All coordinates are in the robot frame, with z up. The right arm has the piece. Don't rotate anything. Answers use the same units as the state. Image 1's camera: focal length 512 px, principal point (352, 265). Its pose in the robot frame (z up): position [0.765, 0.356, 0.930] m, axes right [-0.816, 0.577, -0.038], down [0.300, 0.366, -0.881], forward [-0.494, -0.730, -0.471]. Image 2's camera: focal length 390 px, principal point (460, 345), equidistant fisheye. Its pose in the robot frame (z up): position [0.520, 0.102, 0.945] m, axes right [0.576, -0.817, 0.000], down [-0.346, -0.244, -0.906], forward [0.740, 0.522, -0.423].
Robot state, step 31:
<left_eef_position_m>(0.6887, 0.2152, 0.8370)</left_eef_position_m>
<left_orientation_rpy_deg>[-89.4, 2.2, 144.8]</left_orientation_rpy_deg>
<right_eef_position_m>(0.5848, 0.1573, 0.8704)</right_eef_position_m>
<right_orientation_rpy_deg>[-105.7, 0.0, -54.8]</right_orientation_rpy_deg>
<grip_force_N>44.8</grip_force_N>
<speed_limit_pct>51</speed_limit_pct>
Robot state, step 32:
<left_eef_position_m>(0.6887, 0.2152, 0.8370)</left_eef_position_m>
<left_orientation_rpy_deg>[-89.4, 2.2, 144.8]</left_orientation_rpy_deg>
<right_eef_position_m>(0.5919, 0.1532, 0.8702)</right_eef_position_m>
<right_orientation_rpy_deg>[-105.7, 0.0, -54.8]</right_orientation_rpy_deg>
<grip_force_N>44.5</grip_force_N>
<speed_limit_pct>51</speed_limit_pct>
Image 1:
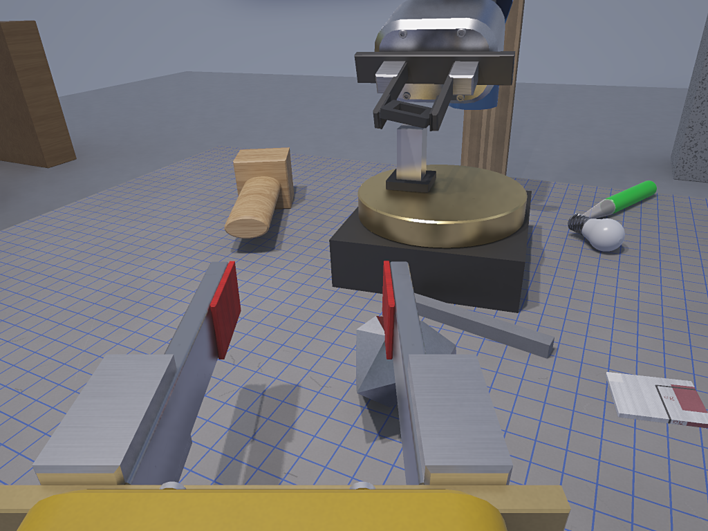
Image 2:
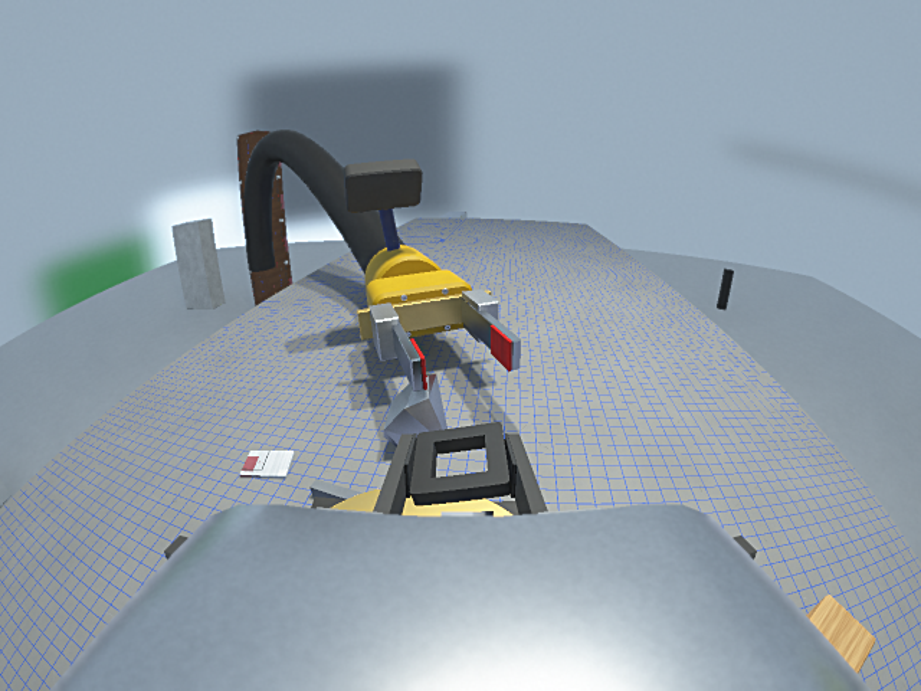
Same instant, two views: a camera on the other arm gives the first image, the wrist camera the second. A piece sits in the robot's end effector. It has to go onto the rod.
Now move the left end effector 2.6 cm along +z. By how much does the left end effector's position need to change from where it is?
(0.0000, 0.0000, 0.0260)
